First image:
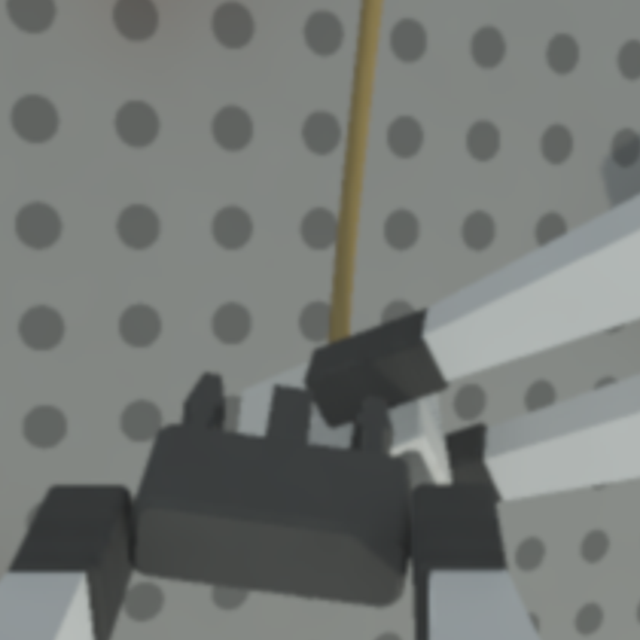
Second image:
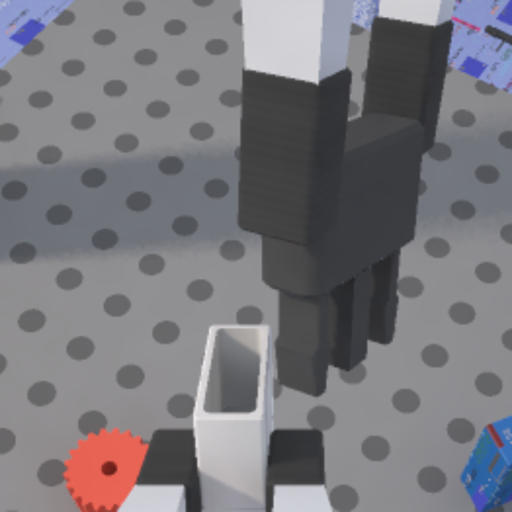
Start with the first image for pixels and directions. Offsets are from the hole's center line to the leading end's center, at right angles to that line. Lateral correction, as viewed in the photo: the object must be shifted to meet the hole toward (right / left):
Right

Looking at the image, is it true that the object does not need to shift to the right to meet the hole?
No

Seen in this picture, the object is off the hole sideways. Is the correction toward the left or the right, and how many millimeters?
Toward the right, 6.8 mm

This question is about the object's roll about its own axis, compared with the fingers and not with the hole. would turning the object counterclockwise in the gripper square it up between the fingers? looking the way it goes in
yes

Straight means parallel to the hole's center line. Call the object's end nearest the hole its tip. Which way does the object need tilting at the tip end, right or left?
Left

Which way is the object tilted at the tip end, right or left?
Right

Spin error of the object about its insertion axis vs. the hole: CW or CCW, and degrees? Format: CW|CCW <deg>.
CW 34

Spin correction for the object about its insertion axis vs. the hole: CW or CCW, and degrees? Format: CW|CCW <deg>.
CCW 34

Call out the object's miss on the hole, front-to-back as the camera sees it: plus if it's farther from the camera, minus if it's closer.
-15.8 mm
